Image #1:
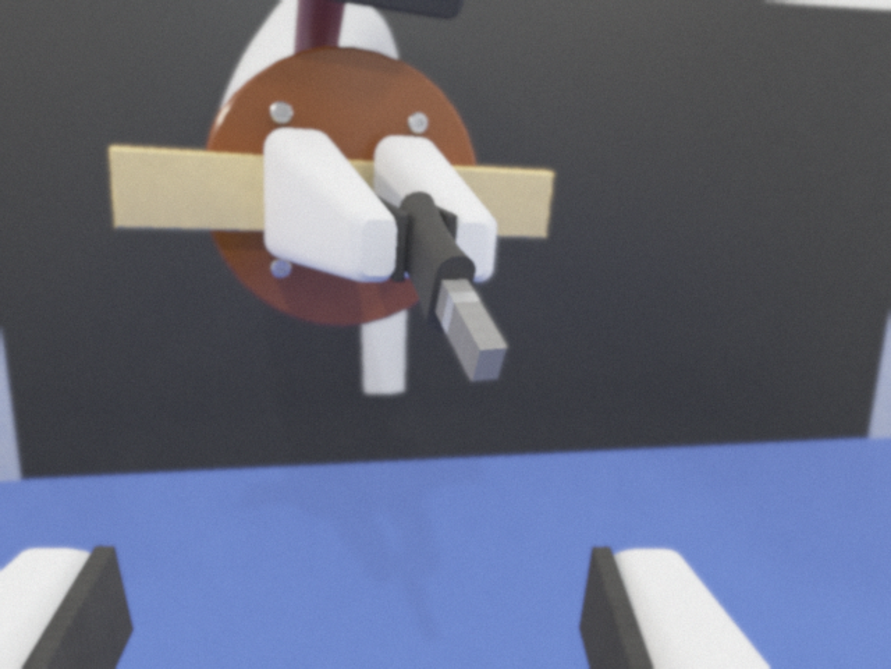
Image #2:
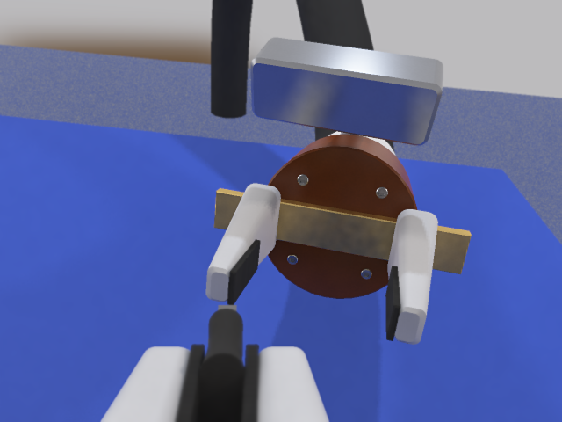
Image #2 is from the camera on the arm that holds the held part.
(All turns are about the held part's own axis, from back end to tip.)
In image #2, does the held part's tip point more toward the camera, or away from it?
Away
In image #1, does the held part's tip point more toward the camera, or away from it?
Toward
